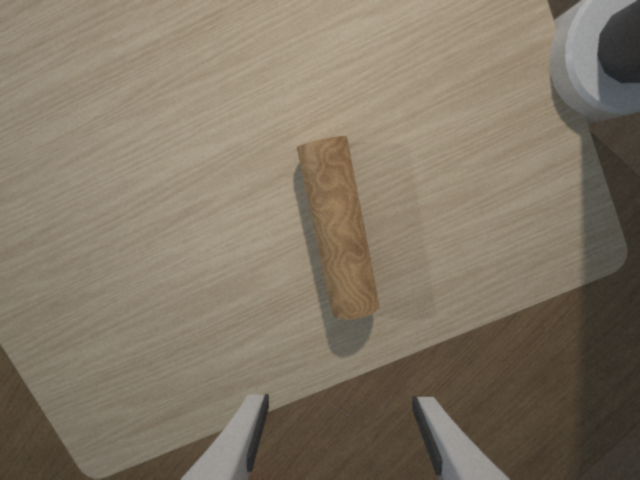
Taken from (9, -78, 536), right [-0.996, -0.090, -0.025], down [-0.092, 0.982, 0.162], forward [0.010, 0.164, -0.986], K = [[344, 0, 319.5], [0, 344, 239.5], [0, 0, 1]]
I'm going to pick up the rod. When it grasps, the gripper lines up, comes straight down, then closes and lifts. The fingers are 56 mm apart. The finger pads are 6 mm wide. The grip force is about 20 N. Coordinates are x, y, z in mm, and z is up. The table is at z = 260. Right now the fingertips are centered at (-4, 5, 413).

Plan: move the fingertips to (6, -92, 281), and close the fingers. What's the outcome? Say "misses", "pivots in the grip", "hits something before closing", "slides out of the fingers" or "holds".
holds

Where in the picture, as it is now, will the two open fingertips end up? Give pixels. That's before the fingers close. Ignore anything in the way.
(295, 165) and (373, 164)

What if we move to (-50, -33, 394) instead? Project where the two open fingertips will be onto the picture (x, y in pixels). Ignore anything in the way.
(388, 303) and (521, 303)

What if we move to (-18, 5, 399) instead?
(307, 383) and (437, 384)
